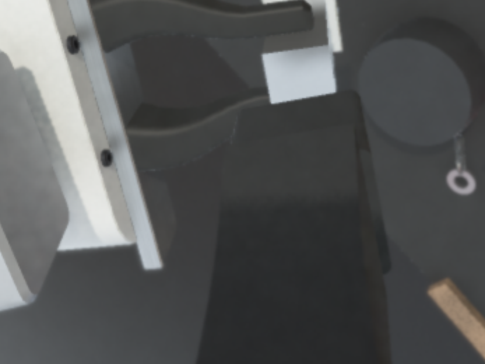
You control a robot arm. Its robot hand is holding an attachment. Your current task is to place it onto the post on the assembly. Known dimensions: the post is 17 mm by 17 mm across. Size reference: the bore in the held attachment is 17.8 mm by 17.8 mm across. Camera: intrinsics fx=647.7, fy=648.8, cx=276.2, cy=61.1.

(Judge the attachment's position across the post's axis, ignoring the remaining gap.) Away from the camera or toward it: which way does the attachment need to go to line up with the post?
away
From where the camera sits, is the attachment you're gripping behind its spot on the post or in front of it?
In front
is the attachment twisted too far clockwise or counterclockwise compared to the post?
counterclockwise
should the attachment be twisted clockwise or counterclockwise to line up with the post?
clockwise
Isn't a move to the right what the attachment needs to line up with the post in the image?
No
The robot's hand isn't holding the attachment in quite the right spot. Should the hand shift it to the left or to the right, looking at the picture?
It should shift it to the left.
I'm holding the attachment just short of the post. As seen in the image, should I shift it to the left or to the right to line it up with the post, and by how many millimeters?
To the left, 2 mm
